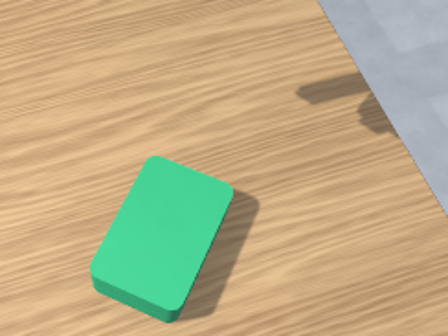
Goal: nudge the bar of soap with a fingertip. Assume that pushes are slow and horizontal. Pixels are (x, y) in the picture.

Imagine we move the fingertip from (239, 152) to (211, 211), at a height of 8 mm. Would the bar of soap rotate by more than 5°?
Yes.
